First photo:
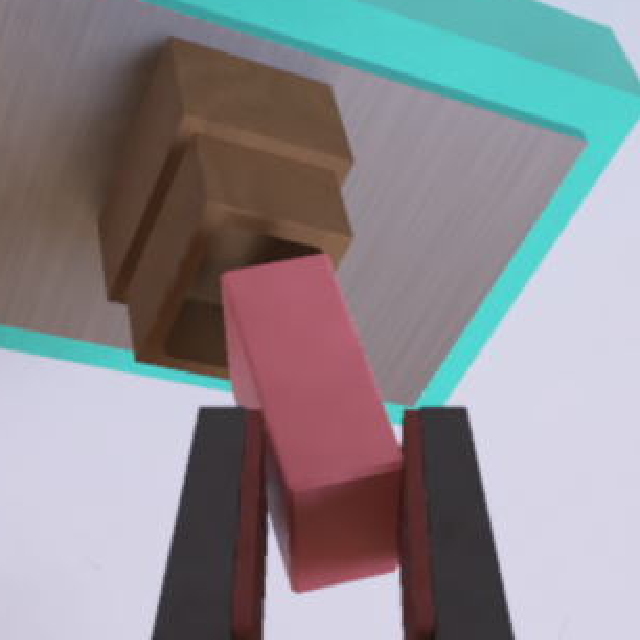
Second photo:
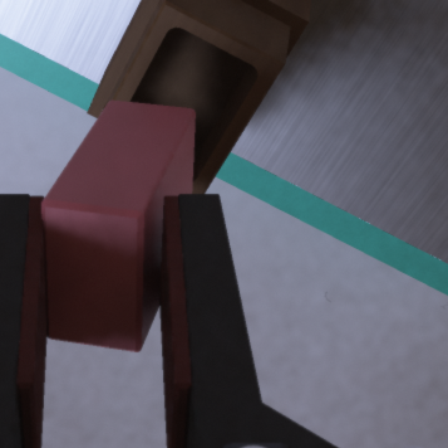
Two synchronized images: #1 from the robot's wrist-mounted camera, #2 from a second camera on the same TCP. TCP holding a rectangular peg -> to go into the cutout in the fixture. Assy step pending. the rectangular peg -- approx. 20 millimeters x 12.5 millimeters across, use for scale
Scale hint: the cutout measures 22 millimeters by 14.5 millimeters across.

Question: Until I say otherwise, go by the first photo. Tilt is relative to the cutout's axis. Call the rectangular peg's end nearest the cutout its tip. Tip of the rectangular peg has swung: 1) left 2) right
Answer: 1
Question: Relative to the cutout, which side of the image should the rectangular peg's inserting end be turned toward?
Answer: Right
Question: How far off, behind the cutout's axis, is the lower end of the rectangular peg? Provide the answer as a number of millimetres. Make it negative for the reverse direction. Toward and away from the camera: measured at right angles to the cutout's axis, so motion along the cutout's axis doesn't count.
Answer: -4.7
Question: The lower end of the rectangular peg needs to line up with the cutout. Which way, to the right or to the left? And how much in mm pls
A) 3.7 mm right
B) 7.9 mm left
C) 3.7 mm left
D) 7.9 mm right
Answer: C
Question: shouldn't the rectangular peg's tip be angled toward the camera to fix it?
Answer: no
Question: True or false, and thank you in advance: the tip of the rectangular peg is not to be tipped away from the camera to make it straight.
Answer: False
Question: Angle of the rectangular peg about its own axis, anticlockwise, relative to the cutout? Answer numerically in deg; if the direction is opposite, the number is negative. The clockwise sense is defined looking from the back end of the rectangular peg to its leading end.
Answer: 26
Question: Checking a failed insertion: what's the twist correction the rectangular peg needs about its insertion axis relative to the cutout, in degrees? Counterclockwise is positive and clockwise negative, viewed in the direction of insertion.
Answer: -26°
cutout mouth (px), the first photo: (241, 303)
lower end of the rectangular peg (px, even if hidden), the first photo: (276, 321)
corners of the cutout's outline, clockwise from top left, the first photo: (219, 222), (329, 250), (261, 375), (158, 354)
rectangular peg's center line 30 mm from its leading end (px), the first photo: (342, 519)
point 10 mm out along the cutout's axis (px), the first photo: (253, 359)
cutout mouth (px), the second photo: (182, 108)
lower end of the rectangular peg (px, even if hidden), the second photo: (150, 167)
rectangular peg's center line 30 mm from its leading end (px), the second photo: (95, 272)
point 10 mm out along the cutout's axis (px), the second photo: (173, 140)
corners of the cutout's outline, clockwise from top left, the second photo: (171, 22), (262, 70), (191, 187), (106, 144)
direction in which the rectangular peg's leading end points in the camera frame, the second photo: [0.26, -0.52, 0.81]
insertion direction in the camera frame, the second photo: [0.18, -0.57, 0.80]
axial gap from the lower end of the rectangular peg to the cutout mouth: 9.3 mm
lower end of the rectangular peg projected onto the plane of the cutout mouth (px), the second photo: (160, 137)
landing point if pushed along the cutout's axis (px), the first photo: (264, 269)
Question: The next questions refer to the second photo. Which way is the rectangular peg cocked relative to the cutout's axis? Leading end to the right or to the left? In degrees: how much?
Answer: right, 5°
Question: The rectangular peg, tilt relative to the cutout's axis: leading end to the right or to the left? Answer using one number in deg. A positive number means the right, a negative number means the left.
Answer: 5
